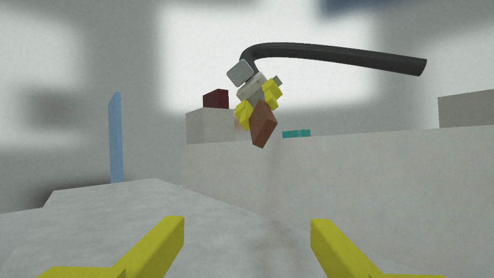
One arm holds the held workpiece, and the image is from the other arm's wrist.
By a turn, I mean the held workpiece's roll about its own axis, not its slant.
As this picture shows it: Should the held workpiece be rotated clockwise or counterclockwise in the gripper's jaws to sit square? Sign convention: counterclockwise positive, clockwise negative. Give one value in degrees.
-23.4
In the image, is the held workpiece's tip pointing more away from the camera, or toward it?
Toward
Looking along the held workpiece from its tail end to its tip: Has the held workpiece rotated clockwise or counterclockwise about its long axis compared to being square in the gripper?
Clockwise
